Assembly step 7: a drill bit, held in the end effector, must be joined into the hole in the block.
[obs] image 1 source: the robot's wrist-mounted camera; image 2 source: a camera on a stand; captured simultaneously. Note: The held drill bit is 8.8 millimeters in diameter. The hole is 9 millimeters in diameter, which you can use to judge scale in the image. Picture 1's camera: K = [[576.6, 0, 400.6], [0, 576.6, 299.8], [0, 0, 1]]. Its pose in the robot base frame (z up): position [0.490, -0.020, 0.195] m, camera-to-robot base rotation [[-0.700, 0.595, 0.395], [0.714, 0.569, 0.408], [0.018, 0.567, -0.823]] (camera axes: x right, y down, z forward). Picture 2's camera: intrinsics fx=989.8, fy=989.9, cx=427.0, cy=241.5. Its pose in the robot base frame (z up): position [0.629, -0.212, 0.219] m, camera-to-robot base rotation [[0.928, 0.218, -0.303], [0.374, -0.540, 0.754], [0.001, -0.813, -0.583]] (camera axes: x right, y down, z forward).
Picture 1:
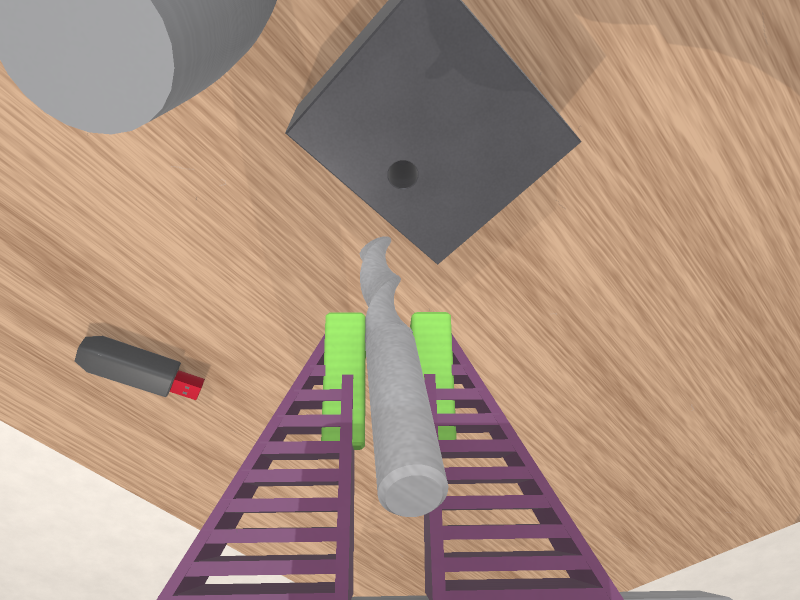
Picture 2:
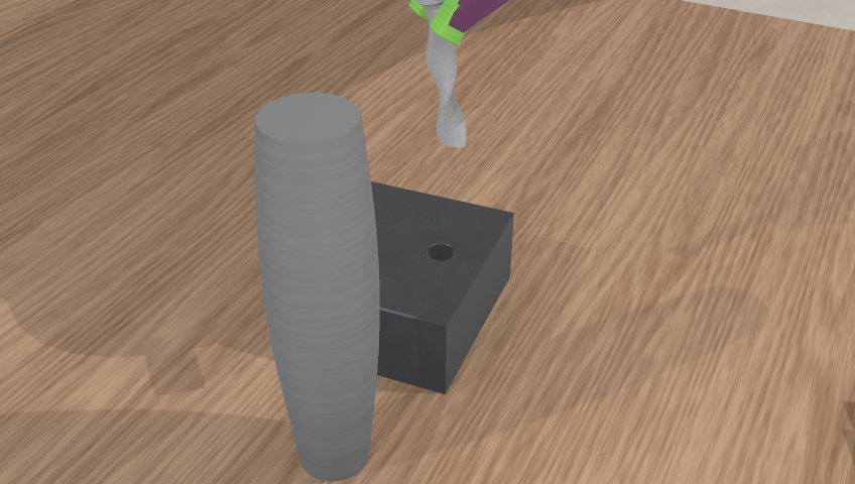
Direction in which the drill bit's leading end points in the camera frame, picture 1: [-0.10, -0.47, 0.88]
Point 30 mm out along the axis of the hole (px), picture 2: (441, 173)
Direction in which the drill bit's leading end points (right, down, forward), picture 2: [0.14, 0.82, 0.55]
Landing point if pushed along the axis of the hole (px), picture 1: (378, 175)
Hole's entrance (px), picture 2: (440, 251)
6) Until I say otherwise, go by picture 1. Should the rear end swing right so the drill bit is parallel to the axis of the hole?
No
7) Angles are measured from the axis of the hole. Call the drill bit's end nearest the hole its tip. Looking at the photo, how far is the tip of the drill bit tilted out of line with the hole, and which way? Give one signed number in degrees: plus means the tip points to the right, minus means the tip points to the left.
-5°
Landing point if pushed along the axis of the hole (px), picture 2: (450, 264)
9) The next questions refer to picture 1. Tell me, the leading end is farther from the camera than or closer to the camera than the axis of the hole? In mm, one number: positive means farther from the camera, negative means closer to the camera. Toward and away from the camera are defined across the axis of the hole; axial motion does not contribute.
+0.3
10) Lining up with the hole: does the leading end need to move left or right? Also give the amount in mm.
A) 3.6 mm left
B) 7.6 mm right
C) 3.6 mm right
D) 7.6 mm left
B
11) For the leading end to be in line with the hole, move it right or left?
Right
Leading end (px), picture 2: (452, 143)
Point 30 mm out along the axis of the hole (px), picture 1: (405, 219)
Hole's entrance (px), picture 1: (402, 174)
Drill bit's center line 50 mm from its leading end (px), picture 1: (393, 363)
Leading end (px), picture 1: (375, 247)
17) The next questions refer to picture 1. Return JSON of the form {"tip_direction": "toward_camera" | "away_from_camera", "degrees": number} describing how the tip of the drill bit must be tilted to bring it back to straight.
{"tip_direction": "toward_camera", "degrees": 7}
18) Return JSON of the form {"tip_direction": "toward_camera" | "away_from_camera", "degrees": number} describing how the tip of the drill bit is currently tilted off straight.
{"tip_direction": "away_from_camera", "degrees": 7}
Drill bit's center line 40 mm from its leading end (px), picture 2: (435, 14)
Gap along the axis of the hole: 44.6 mm
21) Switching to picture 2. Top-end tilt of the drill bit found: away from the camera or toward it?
The top end is tilted 2° away from the camera.
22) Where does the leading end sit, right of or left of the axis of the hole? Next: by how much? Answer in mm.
Right, 3.3 mm
